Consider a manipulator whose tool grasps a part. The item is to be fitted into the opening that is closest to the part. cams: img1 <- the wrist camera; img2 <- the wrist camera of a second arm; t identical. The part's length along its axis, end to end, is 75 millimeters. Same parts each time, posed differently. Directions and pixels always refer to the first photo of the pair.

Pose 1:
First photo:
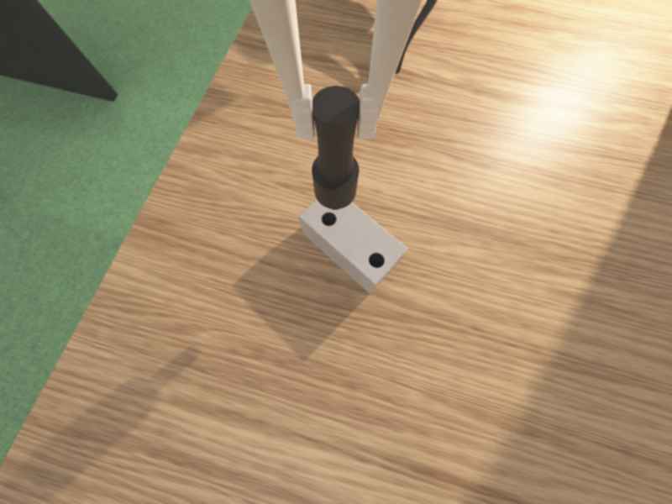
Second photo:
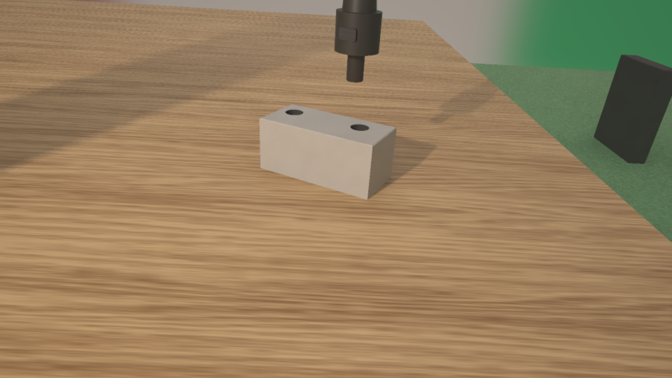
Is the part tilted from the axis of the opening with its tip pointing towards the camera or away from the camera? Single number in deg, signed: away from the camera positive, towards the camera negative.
0
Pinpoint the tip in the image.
x=335, y=203
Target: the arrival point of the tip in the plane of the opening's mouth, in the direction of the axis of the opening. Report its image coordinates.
x=335, y=221

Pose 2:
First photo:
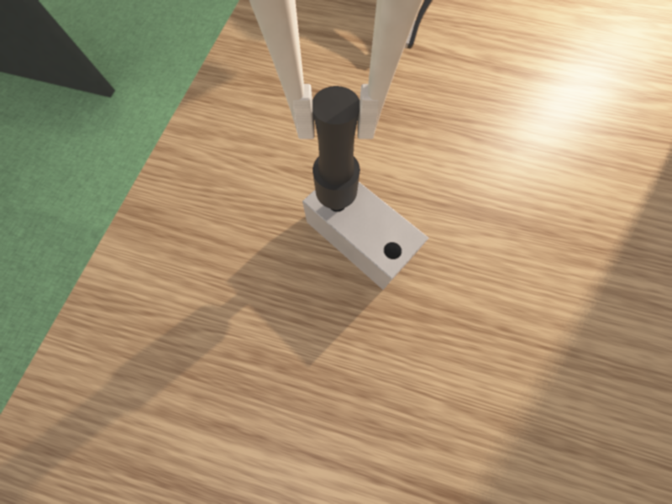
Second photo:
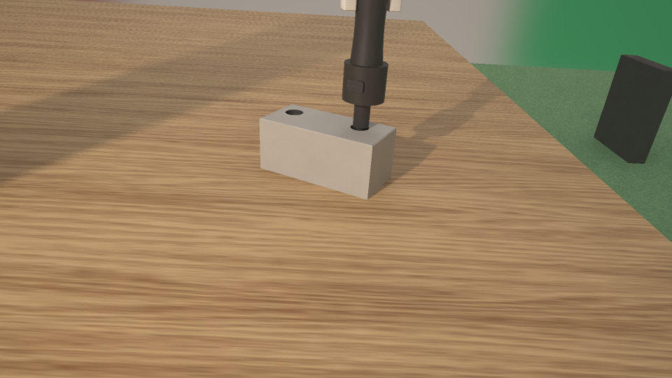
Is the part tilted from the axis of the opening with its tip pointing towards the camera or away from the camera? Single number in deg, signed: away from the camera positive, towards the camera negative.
0
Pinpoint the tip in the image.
x=336, y=203
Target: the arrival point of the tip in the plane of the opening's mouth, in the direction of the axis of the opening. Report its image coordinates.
x=336, y=204

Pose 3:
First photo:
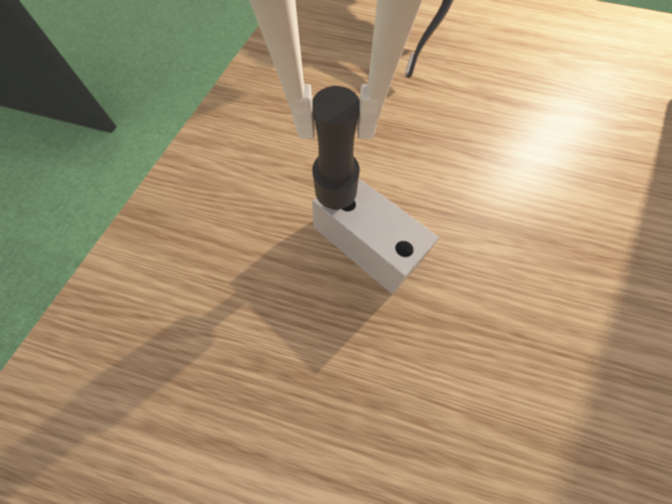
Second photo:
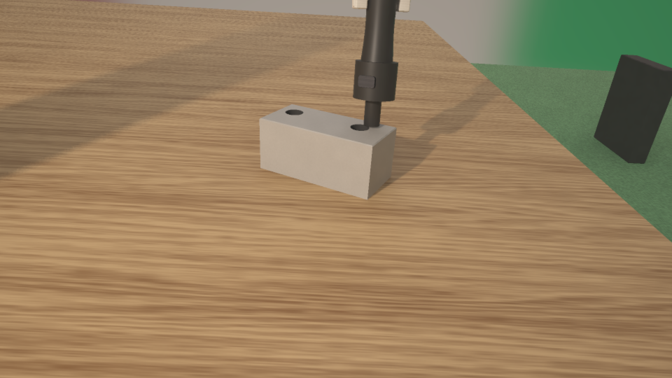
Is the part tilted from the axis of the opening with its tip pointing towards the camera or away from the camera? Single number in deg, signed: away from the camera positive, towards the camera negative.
8
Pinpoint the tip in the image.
x=336, y=203
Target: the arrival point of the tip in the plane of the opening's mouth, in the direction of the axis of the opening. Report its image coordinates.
x=335, y=204

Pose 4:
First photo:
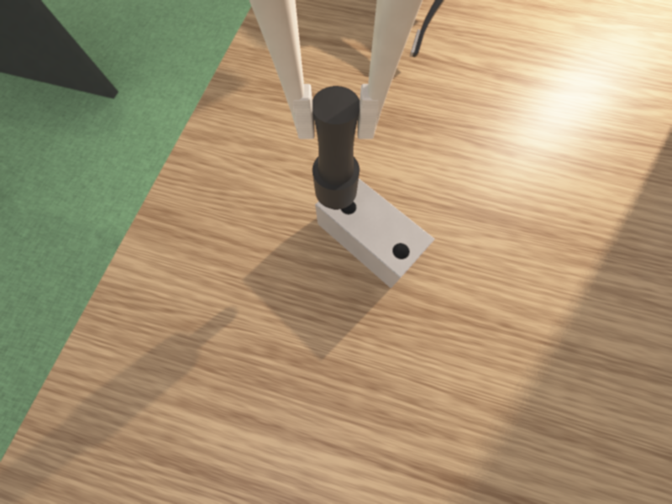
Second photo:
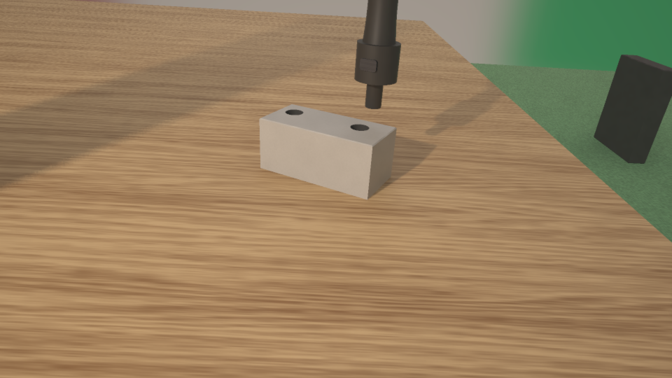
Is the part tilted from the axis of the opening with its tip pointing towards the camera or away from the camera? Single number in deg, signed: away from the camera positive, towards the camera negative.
0
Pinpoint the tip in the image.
x=336, y=203
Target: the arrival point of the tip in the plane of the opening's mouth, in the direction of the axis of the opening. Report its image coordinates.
x=336, y=211

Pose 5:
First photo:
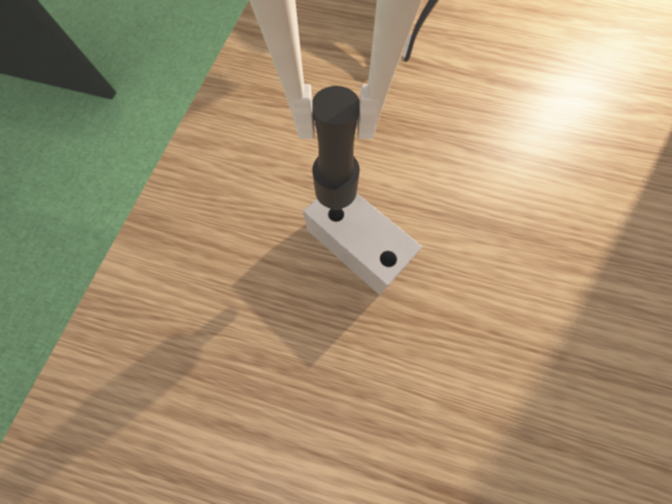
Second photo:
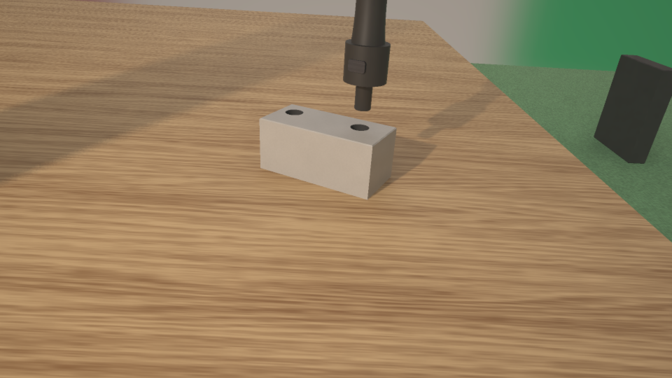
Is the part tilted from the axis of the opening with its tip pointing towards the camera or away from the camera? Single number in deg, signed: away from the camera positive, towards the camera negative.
0
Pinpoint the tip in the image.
x=336, y=203
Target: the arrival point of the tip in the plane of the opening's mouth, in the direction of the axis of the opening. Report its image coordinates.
x=336, y=212

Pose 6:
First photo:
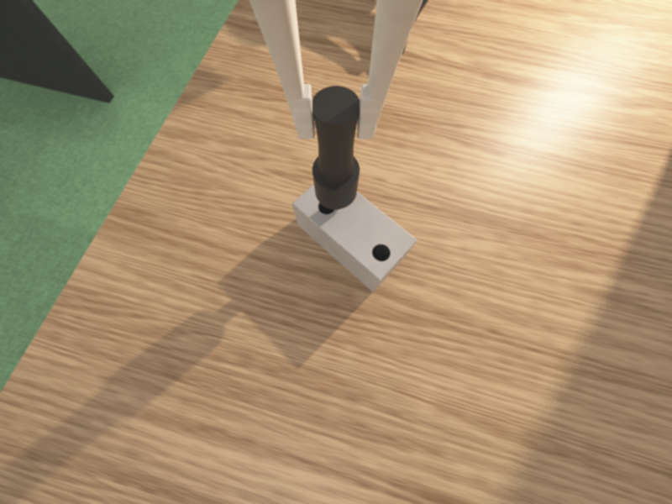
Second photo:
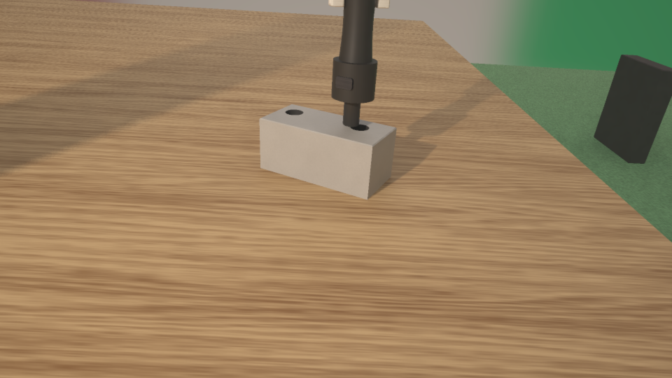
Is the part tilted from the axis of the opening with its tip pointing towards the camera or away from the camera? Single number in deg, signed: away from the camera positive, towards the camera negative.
1
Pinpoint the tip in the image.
x=336, y=203
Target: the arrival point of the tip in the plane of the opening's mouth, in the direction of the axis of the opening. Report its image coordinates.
x=335, y=205
